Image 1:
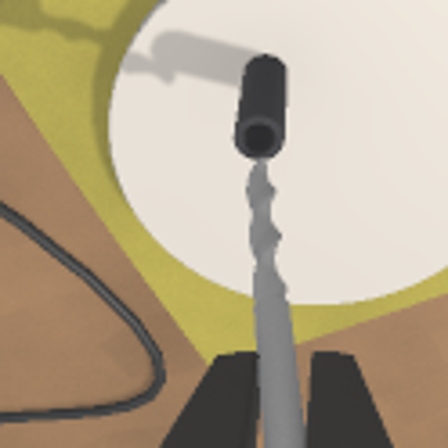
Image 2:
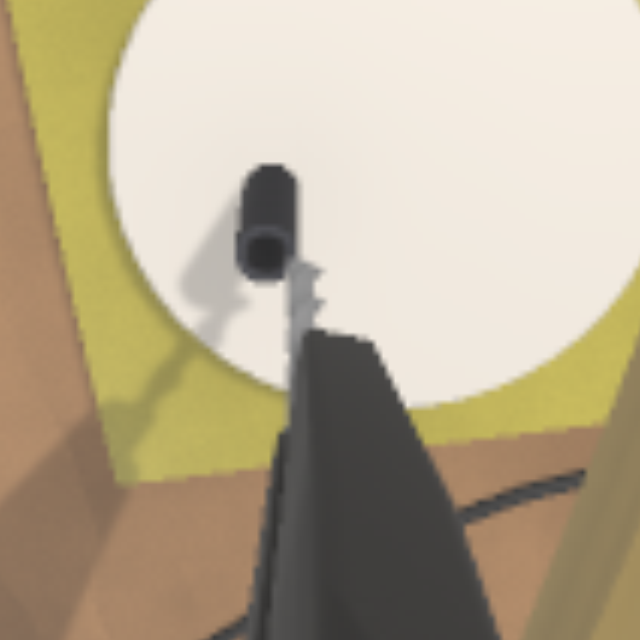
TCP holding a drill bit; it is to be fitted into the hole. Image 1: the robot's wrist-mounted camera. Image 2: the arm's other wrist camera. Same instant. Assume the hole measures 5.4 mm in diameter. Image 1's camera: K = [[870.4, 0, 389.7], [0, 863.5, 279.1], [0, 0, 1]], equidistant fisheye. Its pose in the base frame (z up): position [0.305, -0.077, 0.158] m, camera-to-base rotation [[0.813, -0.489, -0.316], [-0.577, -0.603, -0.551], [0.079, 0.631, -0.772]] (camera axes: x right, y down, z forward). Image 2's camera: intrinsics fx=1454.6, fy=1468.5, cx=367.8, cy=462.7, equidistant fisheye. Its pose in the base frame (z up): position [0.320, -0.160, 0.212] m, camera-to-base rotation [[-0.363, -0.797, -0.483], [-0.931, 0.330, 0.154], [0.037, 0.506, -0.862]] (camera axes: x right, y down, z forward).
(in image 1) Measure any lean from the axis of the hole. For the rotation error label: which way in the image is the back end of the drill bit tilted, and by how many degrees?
Right, 5°
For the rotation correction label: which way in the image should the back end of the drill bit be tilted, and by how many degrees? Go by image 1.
Left, 5°
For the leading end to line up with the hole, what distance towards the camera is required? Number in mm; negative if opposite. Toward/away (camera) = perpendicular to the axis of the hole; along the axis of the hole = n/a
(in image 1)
5.0
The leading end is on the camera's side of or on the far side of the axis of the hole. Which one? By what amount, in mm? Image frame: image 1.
Far side, 5.0 mm
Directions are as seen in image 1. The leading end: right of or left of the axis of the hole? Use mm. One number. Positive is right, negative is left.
0.6
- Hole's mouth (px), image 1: [259, 138]
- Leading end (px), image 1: [260, 170]
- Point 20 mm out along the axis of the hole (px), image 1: [252, 208]
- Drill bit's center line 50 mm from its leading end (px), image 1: [279, 391]
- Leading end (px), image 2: [303, 268]
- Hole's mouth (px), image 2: [266, 254]
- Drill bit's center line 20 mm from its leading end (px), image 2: [306, 321]
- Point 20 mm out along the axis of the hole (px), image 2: [261, 319]
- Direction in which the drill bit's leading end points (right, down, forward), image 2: [-0.06, -0.43, 0.90]
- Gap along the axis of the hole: 1.5 mm
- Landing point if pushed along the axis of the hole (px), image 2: [303, 263]
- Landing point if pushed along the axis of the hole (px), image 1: [260, 165]
